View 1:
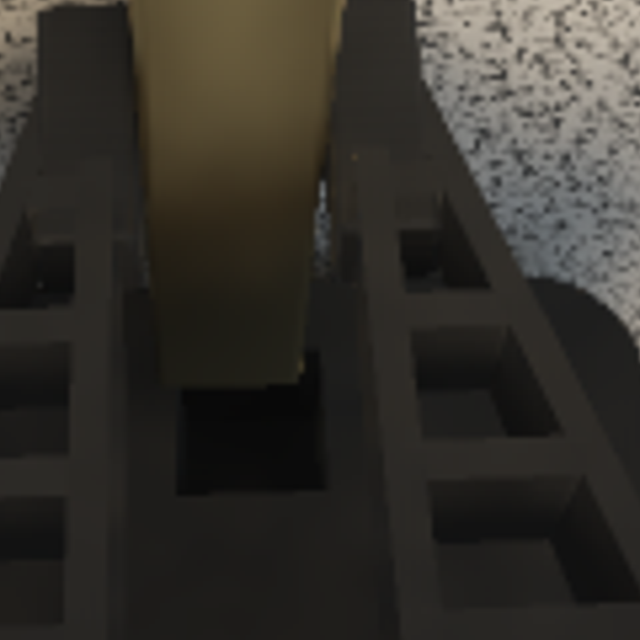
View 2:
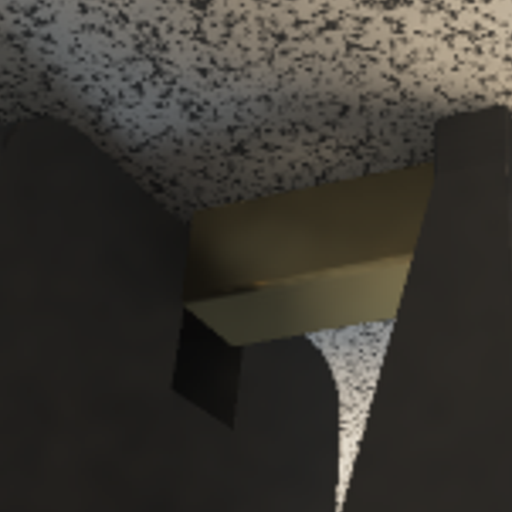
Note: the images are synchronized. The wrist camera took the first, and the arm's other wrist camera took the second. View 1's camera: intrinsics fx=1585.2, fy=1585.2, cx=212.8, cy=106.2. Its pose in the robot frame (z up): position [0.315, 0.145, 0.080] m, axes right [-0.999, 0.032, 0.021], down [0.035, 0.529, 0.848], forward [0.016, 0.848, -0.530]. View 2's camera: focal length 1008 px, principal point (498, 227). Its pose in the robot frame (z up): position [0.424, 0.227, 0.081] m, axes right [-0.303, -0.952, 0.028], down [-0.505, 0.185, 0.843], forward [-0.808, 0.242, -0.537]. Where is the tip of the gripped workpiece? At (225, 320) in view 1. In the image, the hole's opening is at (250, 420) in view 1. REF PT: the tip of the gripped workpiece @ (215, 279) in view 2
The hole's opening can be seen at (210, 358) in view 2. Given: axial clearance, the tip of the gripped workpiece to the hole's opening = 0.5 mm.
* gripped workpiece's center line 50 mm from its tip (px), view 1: (231, 52)
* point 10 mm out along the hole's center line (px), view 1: (249, 384)
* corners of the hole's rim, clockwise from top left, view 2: (187, 283), (245, 331), (233, 430), (170, 389)
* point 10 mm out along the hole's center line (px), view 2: (276, 346)
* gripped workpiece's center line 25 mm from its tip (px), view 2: (381, 247)
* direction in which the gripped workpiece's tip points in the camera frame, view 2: [-0.96, 0.18, 0.20]
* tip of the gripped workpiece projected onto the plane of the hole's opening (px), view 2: (212, 279)
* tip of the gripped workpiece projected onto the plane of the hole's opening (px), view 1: (225, 322)
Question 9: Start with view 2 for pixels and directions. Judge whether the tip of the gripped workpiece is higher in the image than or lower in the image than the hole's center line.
higher
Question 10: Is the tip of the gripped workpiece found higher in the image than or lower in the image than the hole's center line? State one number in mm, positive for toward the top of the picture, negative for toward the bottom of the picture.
+11
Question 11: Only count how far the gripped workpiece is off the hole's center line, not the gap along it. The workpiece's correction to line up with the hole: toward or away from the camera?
Toward
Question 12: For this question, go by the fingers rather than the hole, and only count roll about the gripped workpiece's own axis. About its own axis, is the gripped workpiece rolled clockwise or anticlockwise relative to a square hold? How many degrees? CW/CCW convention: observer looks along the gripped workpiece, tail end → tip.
0°
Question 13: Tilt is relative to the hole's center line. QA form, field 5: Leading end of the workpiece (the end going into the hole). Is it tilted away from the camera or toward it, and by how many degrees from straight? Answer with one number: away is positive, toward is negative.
-2°
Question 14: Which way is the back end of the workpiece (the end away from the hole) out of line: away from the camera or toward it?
Away from the camera
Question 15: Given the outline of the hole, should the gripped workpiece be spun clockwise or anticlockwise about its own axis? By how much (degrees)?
clockwise, 1°
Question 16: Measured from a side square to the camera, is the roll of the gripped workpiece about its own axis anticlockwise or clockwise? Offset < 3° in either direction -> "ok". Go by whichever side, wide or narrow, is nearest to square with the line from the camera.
clockwise
